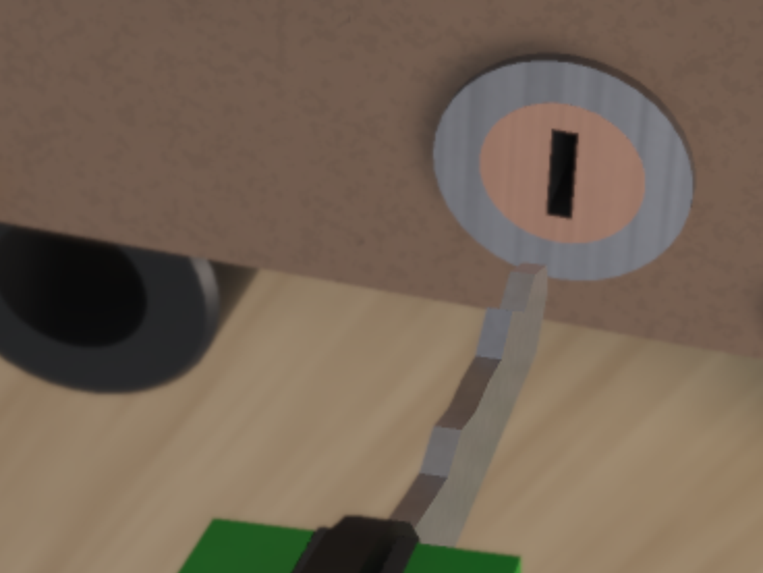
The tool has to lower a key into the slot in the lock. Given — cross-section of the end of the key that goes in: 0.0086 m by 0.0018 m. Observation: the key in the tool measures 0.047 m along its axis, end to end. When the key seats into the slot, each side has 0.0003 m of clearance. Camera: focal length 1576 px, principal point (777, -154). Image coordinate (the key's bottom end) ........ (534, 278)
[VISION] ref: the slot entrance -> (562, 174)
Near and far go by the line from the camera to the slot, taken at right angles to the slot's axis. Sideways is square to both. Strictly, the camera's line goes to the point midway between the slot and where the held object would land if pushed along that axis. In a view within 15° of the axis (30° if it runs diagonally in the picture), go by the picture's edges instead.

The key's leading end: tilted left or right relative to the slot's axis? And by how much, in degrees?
Right, 1.7 degrees
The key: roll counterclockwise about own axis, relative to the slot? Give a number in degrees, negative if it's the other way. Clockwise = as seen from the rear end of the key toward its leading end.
+4.4
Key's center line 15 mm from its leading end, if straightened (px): (475, 429)
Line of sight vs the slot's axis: 38.9 degrees
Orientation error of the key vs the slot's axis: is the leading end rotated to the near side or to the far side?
Far side
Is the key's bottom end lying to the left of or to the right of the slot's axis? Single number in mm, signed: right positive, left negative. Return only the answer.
+1.1
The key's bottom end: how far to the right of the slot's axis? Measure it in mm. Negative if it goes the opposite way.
+1.1
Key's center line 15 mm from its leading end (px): (470, 420)
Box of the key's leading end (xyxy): [522, 262, 547, 294]
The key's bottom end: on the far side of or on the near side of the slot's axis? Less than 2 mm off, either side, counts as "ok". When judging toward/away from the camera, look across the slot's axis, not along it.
Near side
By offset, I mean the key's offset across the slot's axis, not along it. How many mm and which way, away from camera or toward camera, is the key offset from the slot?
5.6 mm toward the camera.
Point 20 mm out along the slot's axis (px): (496, 334)
